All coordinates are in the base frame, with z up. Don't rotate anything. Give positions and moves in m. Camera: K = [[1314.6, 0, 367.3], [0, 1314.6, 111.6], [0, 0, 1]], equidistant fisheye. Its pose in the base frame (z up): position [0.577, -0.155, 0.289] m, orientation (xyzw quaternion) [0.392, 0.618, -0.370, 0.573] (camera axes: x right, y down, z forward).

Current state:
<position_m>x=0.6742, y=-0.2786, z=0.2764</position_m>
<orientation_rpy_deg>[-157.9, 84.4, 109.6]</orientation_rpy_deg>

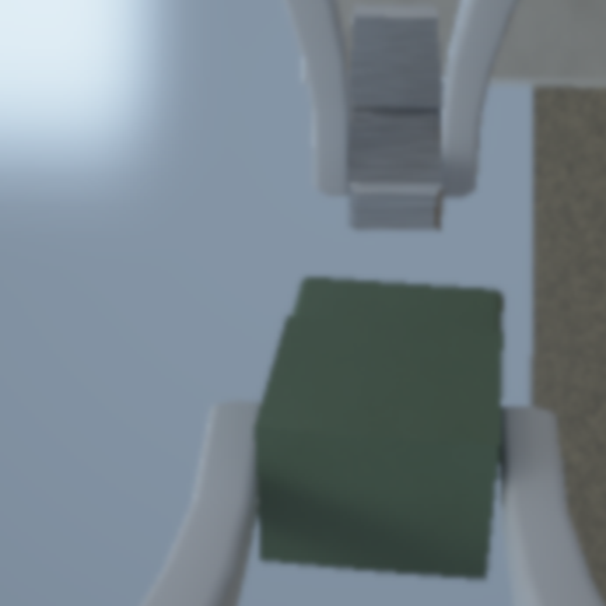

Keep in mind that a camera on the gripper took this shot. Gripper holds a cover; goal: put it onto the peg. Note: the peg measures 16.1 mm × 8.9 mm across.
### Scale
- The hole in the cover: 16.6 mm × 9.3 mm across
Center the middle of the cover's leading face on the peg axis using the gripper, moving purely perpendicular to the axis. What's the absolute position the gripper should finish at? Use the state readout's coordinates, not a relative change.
x=0.6830, y=-0.2786, z=0.2766
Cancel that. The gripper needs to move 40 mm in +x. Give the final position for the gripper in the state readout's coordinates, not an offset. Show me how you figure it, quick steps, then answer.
Now at x=0.6742, y=-0.2786, z=0.2764
Move by x=0.0400, y=0.0000, z=0.0000
x: 0.6742 + 0.0400 = 0.7142
y: -0.2786 + 0.0000 = -0.2786
z: 0.2764 + 0.0000 = 0.2764
Answer: x=0.7142, y=-0.2786, z=0.2764
